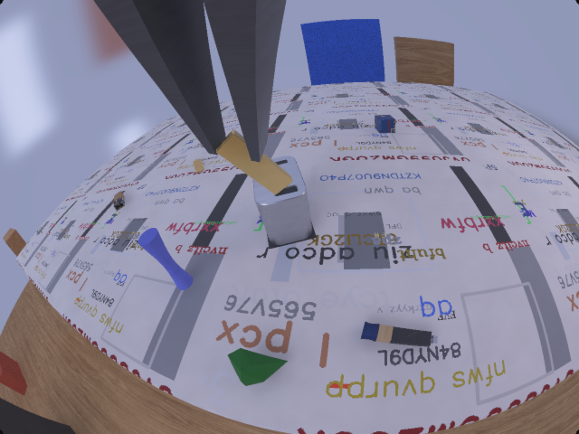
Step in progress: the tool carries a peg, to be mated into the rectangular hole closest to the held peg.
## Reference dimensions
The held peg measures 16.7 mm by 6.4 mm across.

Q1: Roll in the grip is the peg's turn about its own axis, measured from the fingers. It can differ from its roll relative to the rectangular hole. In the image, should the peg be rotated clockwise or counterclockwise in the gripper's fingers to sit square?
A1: clockwise
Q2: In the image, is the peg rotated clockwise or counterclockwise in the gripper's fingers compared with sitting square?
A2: counterclockwise
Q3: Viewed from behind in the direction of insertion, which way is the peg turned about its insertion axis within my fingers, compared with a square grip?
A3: Anticlockwise
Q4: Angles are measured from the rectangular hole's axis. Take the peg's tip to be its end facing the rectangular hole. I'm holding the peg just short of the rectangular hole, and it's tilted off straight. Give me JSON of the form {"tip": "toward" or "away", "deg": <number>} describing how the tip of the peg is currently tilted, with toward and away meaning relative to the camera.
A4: {"tip": "away", "deg": 2}
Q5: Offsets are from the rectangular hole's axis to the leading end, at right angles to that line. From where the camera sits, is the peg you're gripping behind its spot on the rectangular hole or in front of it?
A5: In front
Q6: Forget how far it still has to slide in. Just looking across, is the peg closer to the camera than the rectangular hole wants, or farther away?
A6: closer
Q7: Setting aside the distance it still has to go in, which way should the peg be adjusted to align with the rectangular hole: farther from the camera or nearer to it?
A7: Farther
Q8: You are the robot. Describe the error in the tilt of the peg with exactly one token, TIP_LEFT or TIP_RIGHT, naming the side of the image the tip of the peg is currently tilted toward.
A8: TIP_RIGHT
